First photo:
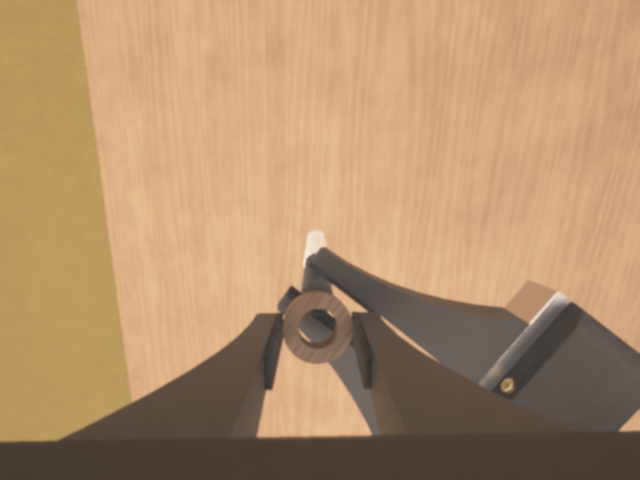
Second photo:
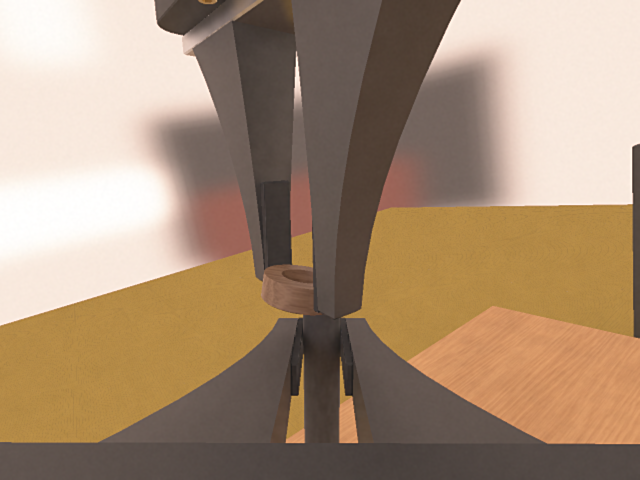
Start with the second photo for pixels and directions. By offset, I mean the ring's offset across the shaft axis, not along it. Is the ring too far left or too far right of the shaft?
left

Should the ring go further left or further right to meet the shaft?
right

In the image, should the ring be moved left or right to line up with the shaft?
Right

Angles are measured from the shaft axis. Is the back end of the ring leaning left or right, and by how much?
Right, 9°

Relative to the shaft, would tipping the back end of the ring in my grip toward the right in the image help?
No

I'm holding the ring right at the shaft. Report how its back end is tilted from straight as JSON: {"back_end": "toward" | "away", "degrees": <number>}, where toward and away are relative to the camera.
{"back_end": "away", "degrees": 2}

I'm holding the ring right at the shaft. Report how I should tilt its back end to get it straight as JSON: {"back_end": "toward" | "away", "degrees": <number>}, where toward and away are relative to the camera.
{"back_end": "toward", "degrees": 2}

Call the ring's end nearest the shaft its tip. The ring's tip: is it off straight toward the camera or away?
Toward, by 2°.

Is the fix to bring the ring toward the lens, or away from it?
Away from the lens, 4.5 mm.
